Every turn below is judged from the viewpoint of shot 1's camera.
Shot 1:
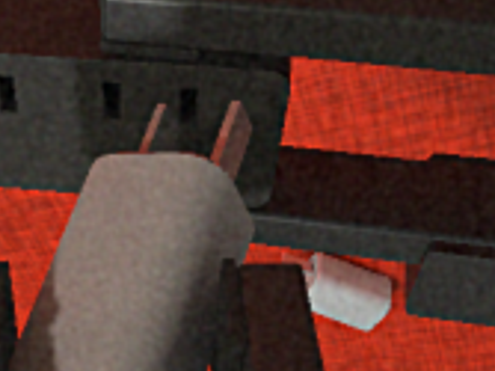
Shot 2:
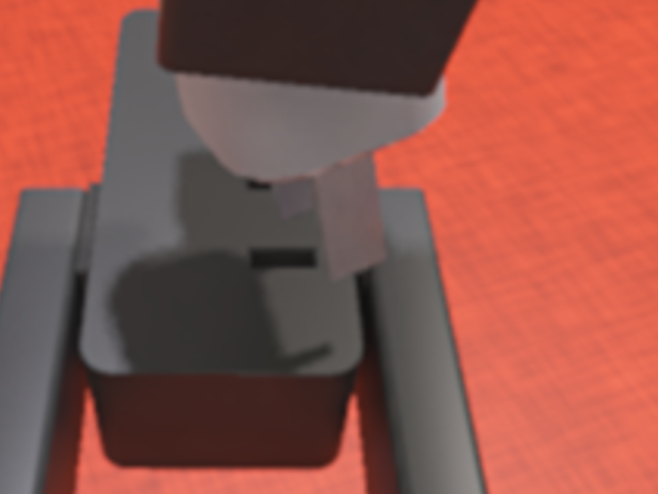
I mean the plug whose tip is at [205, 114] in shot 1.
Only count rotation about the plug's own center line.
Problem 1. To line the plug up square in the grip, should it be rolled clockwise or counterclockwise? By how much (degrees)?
25° clockwise
